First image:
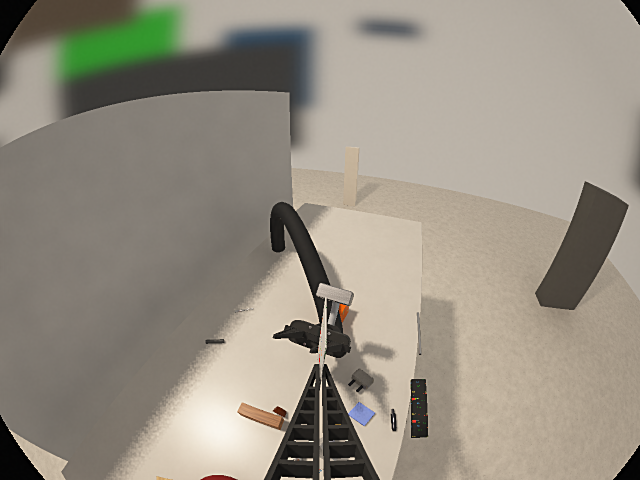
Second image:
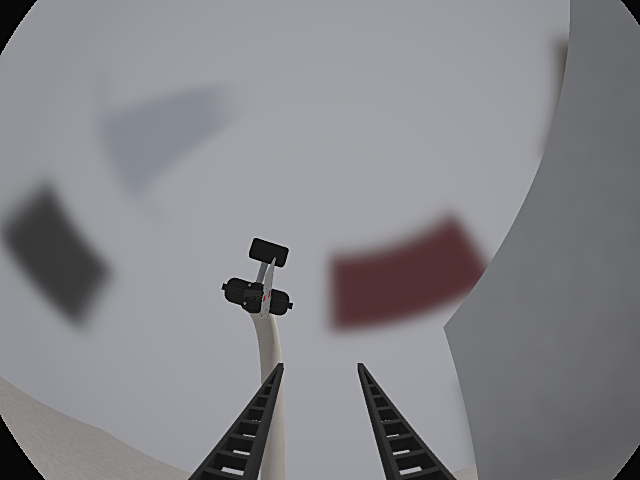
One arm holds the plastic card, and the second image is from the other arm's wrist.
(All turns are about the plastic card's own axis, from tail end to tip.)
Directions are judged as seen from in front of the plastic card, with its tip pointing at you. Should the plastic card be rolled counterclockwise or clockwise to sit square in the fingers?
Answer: clockwise
